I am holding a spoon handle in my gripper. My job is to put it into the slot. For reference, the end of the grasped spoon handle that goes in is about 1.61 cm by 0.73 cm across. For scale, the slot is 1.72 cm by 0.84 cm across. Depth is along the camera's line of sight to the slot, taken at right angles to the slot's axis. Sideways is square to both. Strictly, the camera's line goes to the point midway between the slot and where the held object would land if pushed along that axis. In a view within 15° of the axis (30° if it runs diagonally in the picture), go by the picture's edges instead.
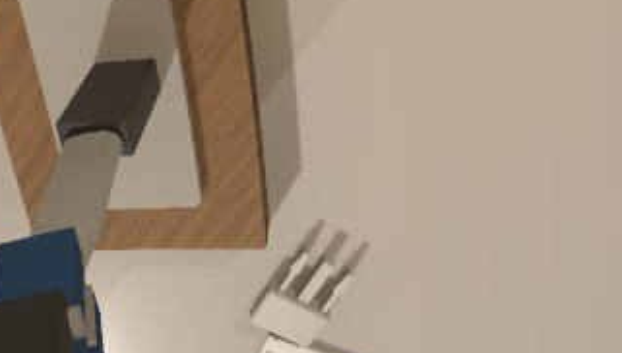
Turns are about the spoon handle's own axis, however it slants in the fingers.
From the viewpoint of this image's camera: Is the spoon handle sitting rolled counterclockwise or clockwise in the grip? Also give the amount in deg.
0°
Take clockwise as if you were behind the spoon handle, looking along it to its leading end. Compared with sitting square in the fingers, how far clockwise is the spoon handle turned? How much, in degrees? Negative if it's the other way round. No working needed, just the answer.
0
